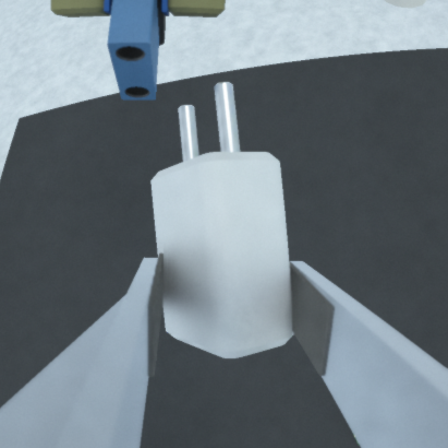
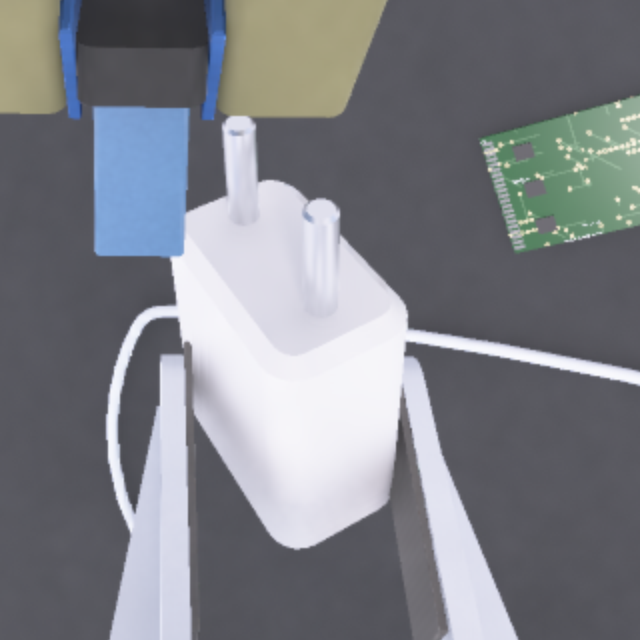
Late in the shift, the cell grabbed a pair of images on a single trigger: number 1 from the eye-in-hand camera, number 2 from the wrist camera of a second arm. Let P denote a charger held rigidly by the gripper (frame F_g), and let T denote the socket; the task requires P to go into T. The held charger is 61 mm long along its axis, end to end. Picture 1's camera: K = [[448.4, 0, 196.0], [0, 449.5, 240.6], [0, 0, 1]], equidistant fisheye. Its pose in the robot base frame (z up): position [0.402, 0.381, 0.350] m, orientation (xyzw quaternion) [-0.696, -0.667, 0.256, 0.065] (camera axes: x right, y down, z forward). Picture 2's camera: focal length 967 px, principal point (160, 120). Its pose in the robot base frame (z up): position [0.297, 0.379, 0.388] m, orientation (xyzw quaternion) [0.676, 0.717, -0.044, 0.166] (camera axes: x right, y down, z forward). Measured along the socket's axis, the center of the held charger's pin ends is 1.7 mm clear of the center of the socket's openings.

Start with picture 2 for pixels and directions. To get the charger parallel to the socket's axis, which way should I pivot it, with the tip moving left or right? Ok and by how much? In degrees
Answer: Right, 6.1°
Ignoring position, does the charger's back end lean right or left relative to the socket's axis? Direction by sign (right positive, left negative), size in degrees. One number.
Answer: 6.1
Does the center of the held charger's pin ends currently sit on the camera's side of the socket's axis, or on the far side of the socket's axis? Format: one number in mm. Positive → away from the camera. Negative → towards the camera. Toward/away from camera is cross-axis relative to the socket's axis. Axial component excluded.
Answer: 8.7
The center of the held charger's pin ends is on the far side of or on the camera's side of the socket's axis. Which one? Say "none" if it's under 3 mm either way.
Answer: Far side
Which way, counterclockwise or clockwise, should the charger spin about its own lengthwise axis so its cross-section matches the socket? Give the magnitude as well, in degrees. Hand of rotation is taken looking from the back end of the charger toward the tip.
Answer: Counterclockwise, 25.3°
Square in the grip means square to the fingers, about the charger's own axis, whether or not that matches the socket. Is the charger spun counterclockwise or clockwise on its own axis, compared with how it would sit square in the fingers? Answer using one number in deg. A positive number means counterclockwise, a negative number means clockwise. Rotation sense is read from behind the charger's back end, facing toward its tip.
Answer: -25.9
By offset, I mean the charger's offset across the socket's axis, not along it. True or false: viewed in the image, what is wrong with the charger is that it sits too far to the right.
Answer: True
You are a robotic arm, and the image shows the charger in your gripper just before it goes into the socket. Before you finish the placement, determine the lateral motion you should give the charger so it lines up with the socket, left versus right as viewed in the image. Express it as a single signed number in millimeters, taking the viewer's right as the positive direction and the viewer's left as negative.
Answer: -16.0 mm
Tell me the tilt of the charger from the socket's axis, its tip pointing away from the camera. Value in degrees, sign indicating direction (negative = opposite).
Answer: -9.8
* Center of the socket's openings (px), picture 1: (134, 74)
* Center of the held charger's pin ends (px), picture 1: (203, 95)
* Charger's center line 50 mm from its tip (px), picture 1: (222, 298)
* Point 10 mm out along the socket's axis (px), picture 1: (131, 112)
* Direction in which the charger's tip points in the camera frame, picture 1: [-0.09, -1.00, -0.03]
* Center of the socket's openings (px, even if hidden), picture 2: (140, 181)
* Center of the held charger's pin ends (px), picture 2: (277, 163)
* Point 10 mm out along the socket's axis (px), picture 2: (139, 252)
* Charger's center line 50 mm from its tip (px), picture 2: (285, 407)
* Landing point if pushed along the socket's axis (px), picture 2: (278, 151)
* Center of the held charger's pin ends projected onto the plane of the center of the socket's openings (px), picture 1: (203, 89)
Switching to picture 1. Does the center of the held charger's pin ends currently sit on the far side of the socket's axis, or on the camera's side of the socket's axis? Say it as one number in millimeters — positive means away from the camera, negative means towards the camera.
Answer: 6.6
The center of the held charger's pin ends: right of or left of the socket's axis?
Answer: Right
